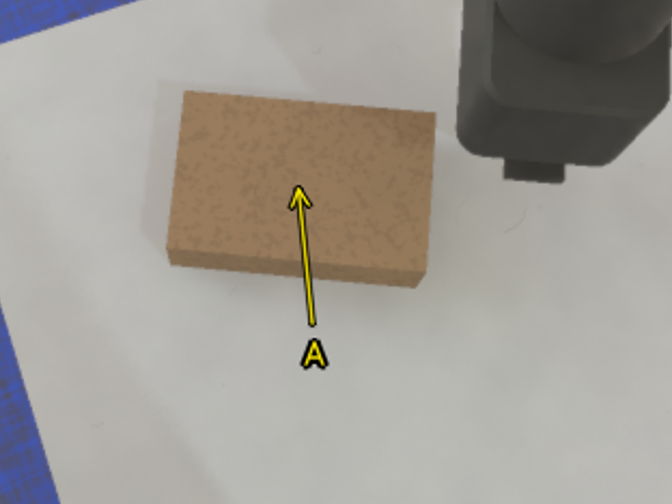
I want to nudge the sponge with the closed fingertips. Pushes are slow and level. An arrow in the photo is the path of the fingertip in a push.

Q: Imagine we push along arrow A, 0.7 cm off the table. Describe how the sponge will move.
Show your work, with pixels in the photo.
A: The push goes from [312, 324] to [298, 189].
In the photo, it goes mostly up.
The center of mass is at [301, 190]. Projected to the push's height, it's at [300, 195].
The push's line passes through the center of mass.
Pushing up, through the center of mass, slides it with almost no turn.
Answer: It slides along with almost no turn.
